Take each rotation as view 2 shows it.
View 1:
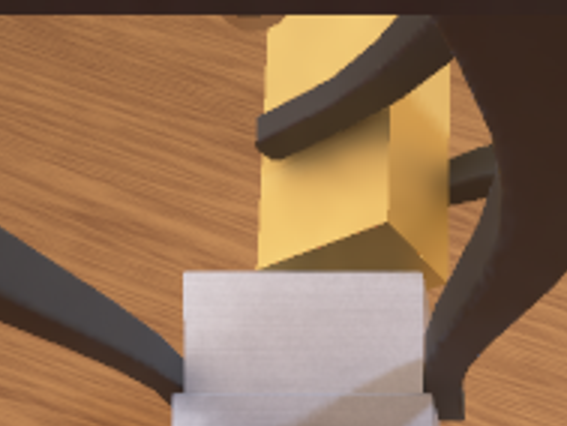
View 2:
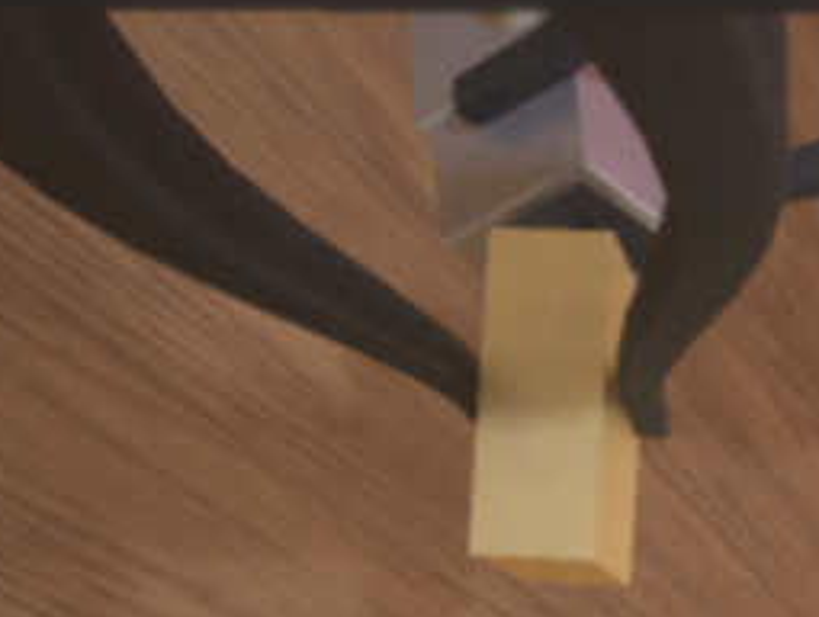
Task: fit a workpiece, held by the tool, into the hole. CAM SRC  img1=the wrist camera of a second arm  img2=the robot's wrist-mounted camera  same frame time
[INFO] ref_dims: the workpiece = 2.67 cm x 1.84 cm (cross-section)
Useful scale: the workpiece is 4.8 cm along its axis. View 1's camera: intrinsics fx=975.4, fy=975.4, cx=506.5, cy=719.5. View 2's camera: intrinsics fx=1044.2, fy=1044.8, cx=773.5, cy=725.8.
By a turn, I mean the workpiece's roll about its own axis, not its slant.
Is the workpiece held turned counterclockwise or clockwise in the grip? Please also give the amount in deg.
counterclockwise, 4 degrees
